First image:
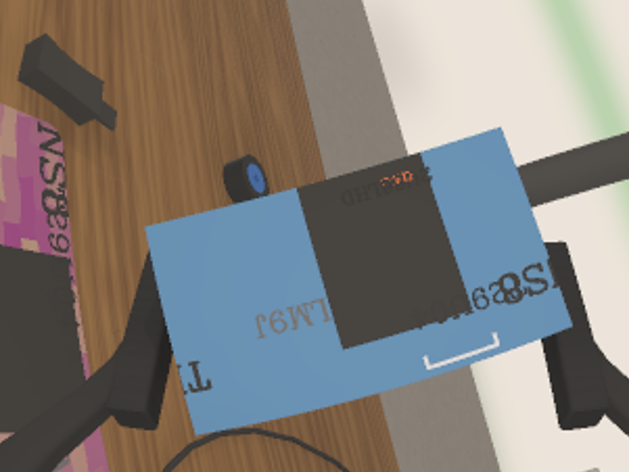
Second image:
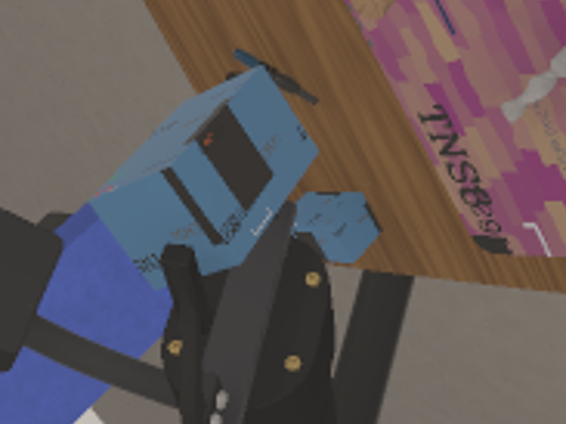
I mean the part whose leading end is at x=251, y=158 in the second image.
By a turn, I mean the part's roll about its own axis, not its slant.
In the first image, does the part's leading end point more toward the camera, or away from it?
away
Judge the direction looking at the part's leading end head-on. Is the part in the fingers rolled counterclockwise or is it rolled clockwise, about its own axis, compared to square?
clockwise
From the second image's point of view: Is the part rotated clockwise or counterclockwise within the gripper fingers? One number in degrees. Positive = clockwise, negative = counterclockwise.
16
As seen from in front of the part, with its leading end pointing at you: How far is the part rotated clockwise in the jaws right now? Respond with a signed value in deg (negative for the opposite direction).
16
